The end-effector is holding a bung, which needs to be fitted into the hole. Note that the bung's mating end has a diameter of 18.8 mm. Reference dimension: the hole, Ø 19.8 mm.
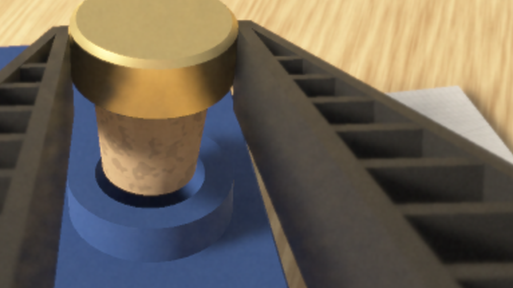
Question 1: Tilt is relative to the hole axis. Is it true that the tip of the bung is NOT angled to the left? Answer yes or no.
no
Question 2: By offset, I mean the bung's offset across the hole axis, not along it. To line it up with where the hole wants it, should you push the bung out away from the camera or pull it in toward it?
Push out
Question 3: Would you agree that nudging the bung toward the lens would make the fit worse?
Yes
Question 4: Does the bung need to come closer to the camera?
No.
